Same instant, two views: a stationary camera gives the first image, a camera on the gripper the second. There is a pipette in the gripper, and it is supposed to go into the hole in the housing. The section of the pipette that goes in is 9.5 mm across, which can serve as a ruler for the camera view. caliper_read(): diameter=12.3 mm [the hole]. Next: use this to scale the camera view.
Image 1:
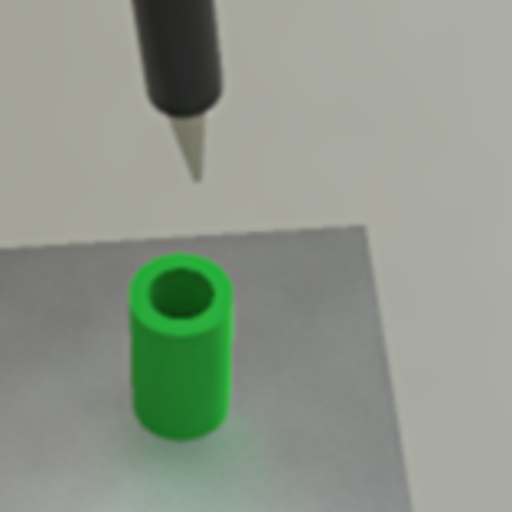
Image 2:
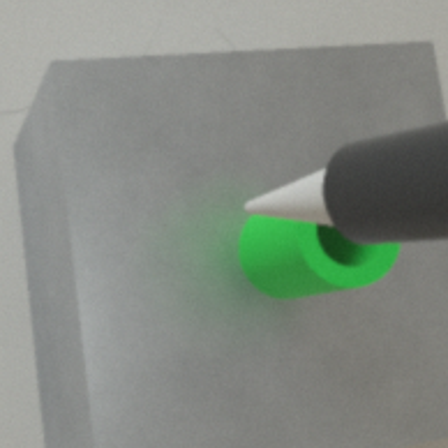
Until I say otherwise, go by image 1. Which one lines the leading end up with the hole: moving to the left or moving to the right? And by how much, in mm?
2.9 mm left
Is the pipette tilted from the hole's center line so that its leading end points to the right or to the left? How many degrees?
4° right
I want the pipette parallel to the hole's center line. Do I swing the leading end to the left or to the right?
Left
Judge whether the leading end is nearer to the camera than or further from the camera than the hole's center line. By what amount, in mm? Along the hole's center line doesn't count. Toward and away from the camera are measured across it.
20.3 mm further
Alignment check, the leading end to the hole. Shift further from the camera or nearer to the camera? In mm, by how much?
20.3 mm nearer
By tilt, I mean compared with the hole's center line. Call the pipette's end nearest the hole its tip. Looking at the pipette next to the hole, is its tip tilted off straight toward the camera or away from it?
Its tip is tilted off away from the camera.
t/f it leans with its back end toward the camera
true
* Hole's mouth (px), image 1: (181, 293)
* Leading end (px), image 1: (197, 178)
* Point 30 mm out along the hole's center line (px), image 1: (181, 183)
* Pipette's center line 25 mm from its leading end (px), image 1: (187, 104)
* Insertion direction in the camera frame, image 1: [-0.01, 0.53, 0.85]
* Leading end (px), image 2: (250, 207)
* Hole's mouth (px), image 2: (350, 230)
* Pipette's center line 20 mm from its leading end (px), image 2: (320, 198)
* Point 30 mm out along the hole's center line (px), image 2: (433, 204)
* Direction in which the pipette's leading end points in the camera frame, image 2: [-0.51, 0.12, 0.85]
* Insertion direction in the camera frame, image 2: [-0.33, 0.20, 0.92]
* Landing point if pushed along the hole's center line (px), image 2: (234, 215)
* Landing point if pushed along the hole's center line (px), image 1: (197, 209)
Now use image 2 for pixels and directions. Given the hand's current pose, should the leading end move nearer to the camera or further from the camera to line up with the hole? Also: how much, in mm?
18.4 mm further
